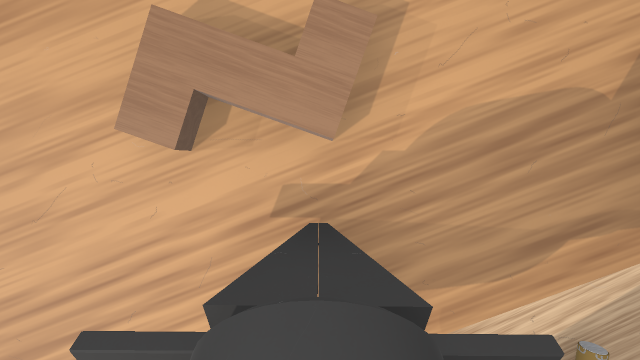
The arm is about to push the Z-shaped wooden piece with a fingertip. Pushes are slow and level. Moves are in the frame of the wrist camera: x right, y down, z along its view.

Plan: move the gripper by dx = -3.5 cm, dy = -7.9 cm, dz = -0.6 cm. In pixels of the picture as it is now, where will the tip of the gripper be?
(231, 35)

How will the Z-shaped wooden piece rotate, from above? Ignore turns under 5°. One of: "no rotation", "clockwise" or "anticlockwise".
anticlockwise

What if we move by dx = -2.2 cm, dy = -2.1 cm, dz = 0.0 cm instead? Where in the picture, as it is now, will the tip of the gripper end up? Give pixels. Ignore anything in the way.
(267, 178)

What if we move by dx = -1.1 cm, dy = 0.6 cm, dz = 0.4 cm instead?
(294, 239)

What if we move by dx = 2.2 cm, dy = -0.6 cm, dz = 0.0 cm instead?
(369, 214)

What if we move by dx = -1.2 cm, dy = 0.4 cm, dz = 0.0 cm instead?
(290, 235)

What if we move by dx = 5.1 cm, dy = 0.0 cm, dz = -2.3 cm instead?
(462, 236)
